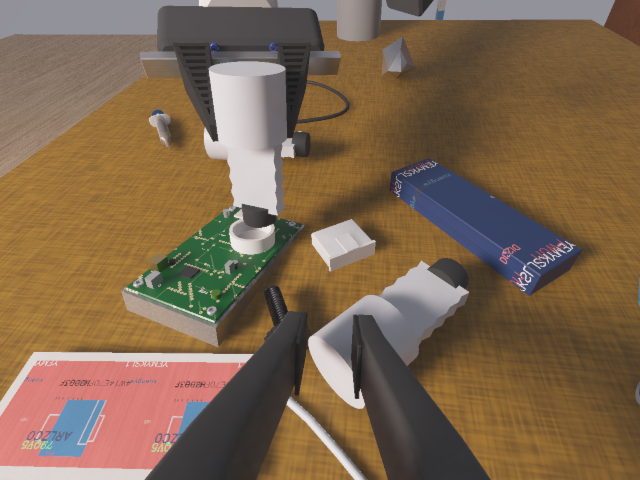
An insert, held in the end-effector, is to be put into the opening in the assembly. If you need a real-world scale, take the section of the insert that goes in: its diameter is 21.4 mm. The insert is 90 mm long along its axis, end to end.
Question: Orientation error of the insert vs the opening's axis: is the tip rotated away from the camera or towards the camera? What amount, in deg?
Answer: 0.0°

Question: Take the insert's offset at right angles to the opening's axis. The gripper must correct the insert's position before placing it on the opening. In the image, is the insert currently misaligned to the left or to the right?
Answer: To the right

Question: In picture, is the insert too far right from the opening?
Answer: Yes

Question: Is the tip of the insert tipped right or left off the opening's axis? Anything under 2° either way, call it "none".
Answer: none

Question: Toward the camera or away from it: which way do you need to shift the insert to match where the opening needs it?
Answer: Away

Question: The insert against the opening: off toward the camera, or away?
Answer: toward the camera
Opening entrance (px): (252, 228)
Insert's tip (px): (260, 219)
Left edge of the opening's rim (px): (233, 230)
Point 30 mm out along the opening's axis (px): (247, 188)
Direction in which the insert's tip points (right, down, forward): [-0.02, 0.82, 0.58]
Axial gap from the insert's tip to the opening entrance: 9.4 mm
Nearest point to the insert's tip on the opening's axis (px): (250, 216)
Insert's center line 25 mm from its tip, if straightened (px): (257, 184)
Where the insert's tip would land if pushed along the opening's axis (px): (261, 231)
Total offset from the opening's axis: 7.3 mm
